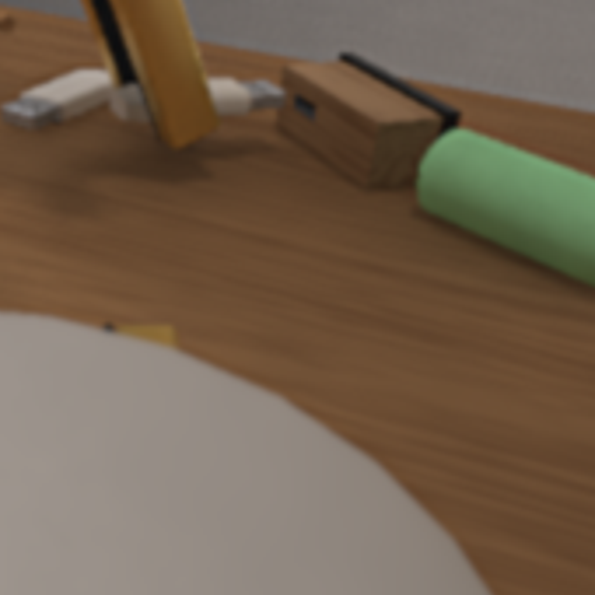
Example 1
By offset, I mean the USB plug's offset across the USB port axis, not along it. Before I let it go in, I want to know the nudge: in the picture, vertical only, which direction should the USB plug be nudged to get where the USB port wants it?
Down
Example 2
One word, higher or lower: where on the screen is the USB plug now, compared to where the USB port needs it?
higher
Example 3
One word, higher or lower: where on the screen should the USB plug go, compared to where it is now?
lower
